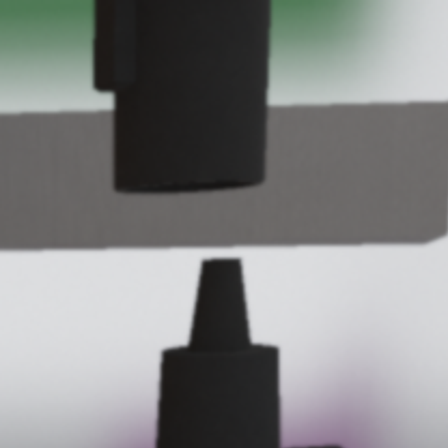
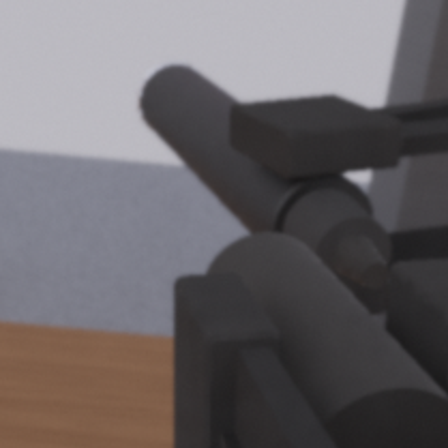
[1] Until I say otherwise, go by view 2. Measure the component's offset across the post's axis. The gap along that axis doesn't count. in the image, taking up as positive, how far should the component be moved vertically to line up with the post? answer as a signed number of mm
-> -0.9 mm

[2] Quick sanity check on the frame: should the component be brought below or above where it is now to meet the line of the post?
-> Below

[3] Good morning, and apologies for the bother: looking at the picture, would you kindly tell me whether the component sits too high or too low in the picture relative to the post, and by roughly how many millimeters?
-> Too high, by 0.9 mm

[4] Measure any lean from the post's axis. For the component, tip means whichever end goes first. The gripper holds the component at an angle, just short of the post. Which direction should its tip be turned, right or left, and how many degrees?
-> Left, 3.4 degrees

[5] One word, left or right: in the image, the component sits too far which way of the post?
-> left
